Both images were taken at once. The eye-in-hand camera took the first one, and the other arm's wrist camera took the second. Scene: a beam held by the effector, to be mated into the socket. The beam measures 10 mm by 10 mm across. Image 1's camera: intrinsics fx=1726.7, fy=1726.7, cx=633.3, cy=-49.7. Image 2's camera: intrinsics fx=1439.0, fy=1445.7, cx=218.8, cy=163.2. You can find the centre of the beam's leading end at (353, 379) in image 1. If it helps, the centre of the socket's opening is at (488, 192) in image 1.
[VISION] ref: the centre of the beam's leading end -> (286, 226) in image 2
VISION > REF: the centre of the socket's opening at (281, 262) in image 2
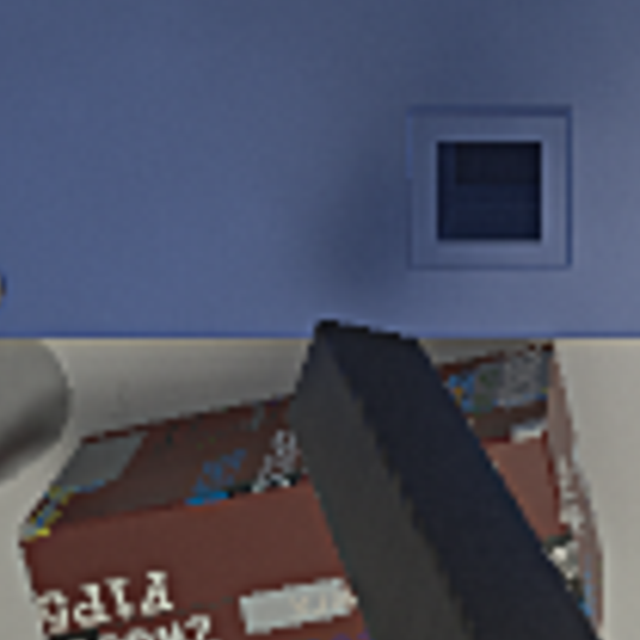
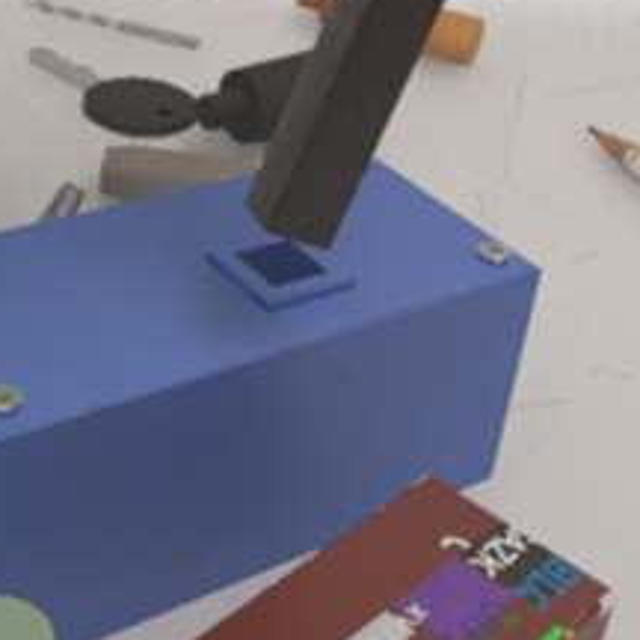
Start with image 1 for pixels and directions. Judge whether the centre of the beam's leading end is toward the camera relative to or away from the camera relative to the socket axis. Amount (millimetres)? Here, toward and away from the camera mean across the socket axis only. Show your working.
Image 1: tip at (353, 379), socket at (488, 192)
Image 2: tip at (286, 226), socket at (281, 262)
Let g be the gap along the axis, d the offset away from image 1's camera, and s the offset to the right in image 1
s ≈ -6.6 mm
In image 1 it looks 19.2 mm out along the axis: 0.3 g + 0.95 d + 0.06 s = 19.2
In image 2 it looks 4.9 mm out along the axis: 0.86 g - 0.47 d + 0.2 s = 4.9
Solving: g = 15.8 mm, d = 15.6 mm
Answer: 15.6 mm away
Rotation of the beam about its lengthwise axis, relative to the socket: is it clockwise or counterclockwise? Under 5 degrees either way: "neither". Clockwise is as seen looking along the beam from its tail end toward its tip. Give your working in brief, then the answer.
Across its tip, its midline runs from (301, 369) to (405, 389)
Matched to the socket, that would run from (298, 386) to (407, 372)
So it's rolled about 19° clockwise
Answer: Clockwise
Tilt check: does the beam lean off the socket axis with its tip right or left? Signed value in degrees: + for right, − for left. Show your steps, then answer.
Tip at (353, 379)
30 mm back along its center line: (431, 537)
If it were straight, that would be at (291, 541)
The difference has a component of 131.7 px right
At about 13.48 px/mm, that's 131.7 / 13.48 = 9.8 mm
Its tail end leans asin(9.8 / 30) = 19° that way, so its tip points left
Answer: -19
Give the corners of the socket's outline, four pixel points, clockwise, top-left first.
(435, 141), (541, 142), (541, 243), (437, 243)
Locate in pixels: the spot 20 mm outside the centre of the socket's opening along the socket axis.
(471, 259)
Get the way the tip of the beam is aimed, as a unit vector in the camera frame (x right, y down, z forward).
[-0.34, -0.16, 0.92]
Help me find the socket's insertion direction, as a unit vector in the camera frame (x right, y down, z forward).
[-0.01, -0.15, 0.99]
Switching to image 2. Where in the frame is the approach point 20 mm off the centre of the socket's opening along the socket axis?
(299, 142)
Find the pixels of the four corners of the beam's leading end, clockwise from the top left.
(242, 201), (305, 220), (331, 251), (265, 232)
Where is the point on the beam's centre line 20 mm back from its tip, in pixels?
(347, 90)
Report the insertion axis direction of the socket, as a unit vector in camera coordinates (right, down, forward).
[-0.11, 0.89, 0.45]
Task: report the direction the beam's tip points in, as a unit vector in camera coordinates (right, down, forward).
[-0.39, 0.89, 0.26]
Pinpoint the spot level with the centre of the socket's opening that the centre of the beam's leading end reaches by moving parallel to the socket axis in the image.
(271, 325)
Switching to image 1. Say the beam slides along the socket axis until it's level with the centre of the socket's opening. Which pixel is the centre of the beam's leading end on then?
(377, 316)
